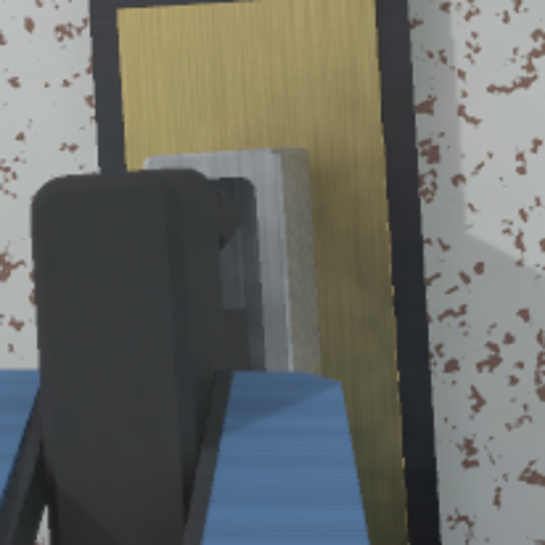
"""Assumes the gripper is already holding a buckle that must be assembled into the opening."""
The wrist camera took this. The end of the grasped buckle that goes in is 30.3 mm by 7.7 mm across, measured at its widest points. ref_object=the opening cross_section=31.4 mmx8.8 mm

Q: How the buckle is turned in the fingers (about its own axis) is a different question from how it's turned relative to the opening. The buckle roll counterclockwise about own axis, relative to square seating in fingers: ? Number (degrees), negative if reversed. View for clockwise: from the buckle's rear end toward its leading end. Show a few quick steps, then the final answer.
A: Across its leading end, its midline runs from (199, 201) to (216, 480)
Square in the fingers, that would run from (209, 201) to (206, 480)
So it's rolled about 4° counterclockwise
So: 4

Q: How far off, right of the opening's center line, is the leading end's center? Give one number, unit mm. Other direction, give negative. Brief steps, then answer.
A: Leading end at (208, 340), opening at (221, 328)
Gap along the axis ≈ 10.8 mm
Pushed straight in, it lands at (223, 327)
Its miss has a component of 2.1 px right
Scale that way ≈ 9.59 px/mm
Offset = 2.1 / 9.59 = 0.2 mm
So: 0.2

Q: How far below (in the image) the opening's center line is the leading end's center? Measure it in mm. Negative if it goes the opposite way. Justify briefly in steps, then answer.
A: Leading end at (208, 340), opening at (221, 328)
Gap along the axis ≈ 10.8 mm
Pushed straight in, it lands at (223, 327)
Its miss has a component of 1.2 px up in the image
Scale that way ≈ 9.59 px/mm
Offset = 1.2 / 9.59 = 0.1 mm
So: -0.1
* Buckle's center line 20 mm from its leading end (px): (173, 369)
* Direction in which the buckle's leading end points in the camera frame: [0.00, 0.01, 1.00]
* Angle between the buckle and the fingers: 34°
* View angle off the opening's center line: 11°
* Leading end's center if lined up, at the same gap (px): (206, 342)
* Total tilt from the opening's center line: 0°
